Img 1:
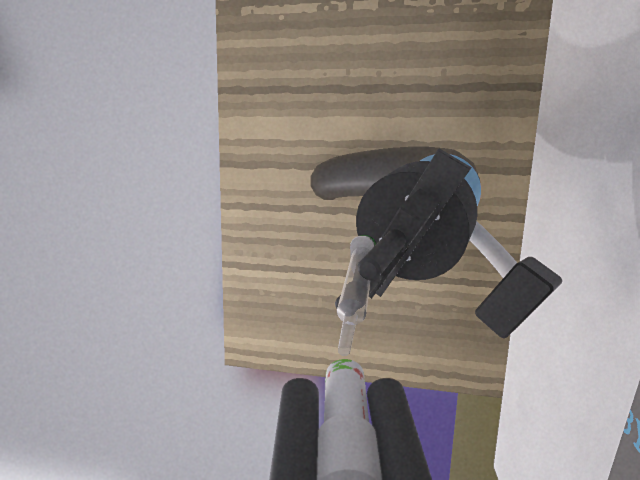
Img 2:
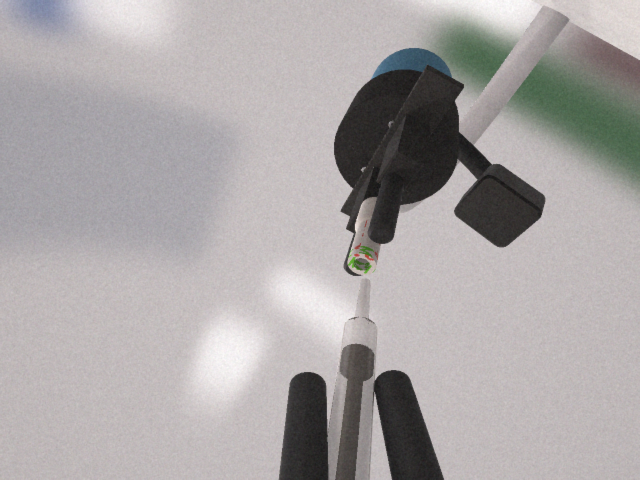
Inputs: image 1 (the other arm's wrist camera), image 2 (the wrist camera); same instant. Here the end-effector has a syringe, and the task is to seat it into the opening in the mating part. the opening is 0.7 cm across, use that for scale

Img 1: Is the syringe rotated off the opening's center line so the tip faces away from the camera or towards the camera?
away
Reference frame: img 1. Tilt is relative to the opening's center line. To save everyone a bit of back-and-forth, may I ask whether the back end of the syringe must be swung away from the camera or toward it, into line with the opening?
Away
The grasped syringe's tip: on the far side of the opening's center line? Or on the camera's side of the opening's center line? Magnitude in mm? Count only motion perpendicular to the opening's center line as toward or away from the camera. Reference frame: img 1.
camera's side, 3.3 mm
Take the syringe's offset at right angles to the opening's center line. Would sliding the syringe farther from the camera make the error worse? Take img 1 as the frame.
No
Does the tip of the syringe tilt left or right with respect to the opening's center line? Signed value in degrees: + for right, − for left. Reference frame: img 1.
-8
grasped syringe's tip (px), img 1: (343, 350)
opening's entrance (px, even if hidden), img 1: (344, 375)
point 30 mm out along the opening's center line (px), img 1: (343, 325)
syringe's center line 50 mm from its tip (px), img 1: (357, 283)
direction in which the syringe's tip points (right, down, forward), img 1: [-0.18, 0.34, -0.92]
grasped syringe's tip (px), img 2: (365, 282)
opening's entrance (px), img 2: (361, 264)
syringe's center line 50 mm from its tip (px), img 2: (353, 394)
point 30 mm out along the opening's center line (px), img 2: (347, 322)
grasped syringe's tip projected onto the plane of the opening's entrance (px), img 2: (368, 268)
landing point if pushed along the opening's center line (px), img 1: (344, 366)
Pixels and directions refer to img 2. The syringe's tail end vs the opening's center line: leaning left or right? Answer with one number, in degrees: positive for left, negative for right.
-5
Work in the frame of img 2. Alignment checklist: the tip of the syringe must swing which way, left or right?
right
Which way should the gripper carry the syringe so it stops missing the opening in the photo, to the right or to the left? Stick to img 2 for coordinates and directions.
It should carry it to the left.
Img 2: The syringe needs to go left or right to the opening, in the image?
Left
